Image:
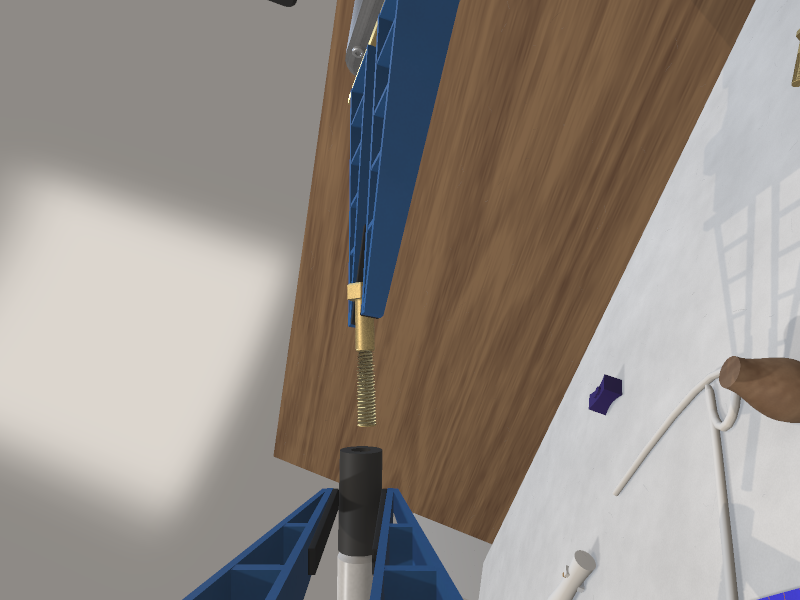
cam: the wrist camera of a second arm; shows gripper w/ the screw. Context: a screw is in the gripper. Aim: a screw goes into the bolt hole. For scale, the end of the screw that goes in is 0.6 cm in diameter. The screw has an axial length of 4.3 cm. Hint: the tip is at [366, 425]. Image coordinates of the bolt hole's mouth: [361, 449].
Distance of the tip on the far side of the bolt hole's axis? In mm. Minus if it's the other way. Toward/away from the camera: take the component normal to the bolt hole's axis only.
-0.5
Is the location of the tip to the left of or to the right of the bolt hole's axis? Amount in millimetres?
right, 1.6 mm
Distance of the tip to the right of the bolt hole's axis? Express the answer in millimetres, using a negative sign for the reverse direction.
1.6
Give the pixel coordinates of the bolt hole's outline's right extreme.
[371, 449]
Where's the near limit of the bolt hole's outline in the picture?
[361, 451]
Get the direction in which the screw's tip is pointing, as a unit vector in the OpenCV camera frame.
[0.03, 0.99, -0.12]
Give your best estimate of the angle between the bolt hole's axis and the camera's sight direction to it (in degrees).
80 degrees
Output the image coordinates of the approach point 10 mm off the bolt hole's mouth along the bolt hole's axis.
[361, 415]
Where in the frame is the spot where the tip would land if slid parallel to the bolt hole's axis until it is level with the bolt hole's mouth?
[366, 450]
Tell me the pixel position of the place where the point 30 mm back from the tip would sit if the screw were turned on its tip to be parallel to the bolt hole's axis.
[368, 326]
